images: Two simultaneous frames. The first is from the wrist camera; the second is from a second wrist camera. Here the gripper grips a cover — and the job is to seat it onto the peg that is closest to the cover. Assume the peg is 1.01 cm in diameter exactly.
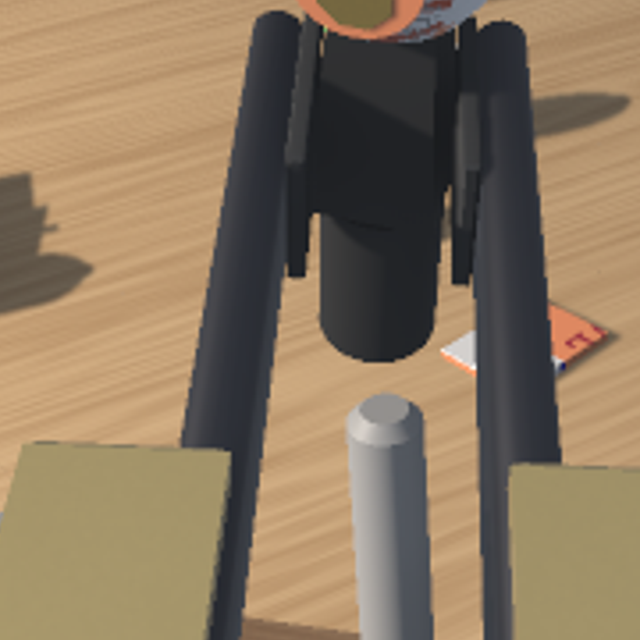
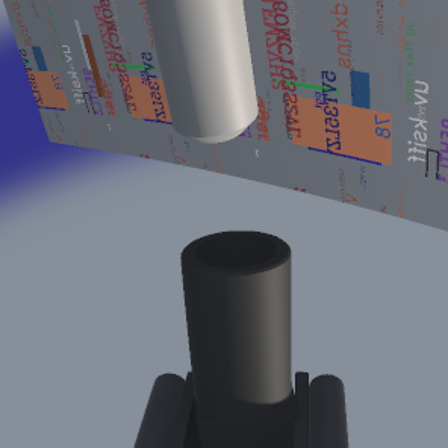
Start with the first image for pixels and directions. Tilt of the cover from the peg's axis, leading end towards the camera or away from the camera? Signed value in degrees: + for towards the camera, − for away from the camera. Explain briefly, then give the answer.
If it were straight, the cover would be seen about 57° from end-on
It's seen about 42° from end-on
Its rear end leans 57 - 42 = 15° towards the camera, so its leading end points away from the camera
Answer: -15

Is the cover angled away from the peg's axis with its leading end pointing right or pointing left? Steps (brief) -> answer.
Leading end at (377, 318)
30 mm back along its center line: (385, 134)
If it were straight, that would be at (364, 96)
The difference has a component of 18.5 px right
At about 8.78 px/mm, that's 18.5 / 8.78 = 2.1 mm
Its rear end leans asin(2.1 / 30) = 4° that way, so its leading end points left
Answer: Left

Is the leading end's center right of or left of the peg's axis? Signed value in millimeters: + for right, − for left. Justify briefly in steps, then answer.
Leading end at (377, 318), peg at (384, 408)
Gap along the axis ≈ 15.8 mm
Pushed straight on, it lands at (383, 426)
Its miss has a component of 2.2 px left
Scale that way ≈ 7.83 px/mm
Offset = 2.2 / 7.83 = 0.3 mm
Answer: -0.3

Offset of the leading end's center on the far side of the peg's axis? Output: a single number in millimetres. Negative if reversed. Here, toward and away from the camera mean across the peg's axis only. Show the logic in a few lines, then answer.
The first image: leading end at (377, 318), peg at (384, 408)
The second image: leading end at (235, 250), peg at (217, 130)
Let g be the gap along the axis, d the offset away from the first image's camera, and s the offset to the right in the first image
s ≈ -0.3 mm
In the first image it looks 10.6 mm out along the axis: 0.8 g + 0.6 d = 10.6
In the second image it looks 15.7 mm out along the axis: 0.89 g - 0.44 d - 0.11 s = 15.7
Solving: g = 15.9 mm, d = -3.5 mm
Answer: -3.5
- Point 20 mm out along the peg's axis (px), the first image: (376, 273)
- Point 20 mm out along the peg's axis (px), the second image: (241, 257)
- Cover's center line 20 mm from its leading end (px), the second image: (242, 377)
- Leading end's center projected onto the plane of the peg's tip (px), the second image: (215, 144)

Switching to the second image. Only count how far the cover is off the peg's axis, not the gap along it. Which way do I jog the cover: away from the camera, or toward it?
away

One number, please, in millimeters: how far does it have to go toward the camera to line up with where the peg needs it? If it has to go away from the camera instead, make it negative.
-3.5 mm
